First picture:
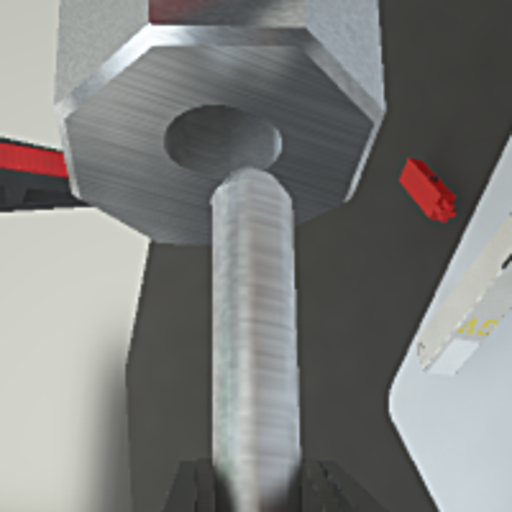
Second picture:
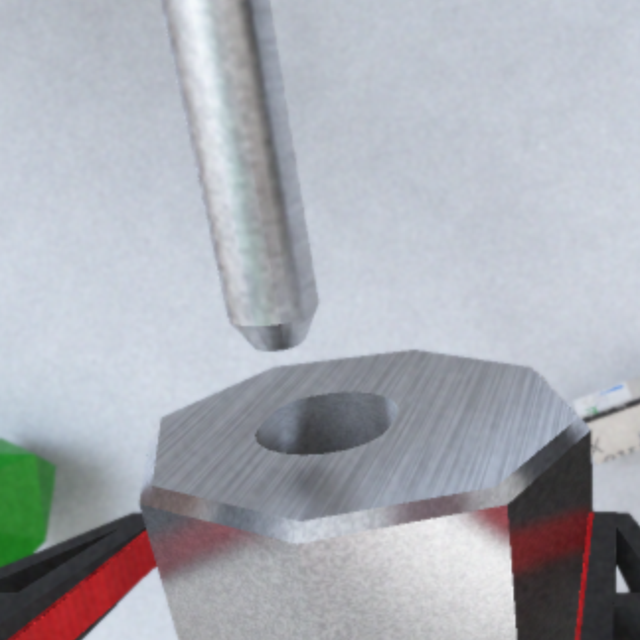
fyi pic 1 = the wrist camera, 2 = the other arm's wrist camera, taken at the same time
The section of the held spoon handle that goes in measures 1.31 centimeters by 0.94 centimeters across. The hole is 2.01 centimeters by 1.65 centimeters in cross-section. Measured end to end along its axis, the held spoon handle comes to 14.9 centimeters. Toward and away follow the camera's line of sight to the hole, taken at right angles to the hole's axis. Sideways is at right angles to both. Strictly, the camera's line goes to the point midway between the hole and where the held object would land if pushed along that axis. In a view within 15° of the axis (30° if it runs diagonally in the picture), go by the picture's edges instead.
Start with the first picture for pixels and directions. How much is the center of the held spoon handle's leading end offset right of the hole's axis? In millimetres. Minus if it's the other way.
4.6
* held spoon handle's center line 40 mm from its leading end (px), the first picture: (255,419)
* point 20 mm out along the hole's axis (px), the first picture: (223,251)
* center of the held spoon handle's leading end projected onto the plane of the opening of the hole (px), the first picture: (250,128)
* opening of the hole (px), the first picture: (222,144)
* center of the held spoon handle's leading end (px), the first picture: (251,181)
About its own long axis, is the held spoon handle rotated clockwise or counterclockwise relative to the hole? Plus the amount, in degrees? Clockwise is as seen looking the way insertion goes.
0°
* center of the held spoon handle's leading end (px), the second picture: (280,341)
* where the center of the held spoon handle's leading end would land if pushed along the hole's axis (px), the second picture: (293,413)
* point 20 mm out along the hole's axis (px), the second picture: (302,265)
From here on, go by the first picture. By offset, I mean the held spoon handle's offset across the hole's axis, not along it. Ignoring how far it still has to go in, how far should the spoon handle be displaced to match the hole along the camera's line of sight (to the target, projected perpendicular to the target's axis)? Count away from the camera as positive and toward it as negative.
+3.6 mm
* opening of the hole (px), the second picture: (329,421)
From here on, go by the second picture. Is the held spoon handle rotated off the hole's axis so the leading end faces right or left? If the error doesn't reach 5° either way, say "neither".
neither
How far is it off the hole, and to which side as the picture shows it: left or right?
4.1 mm to the left
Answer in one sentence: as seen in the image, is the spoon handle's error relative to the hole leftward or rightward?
Its error is leftward.
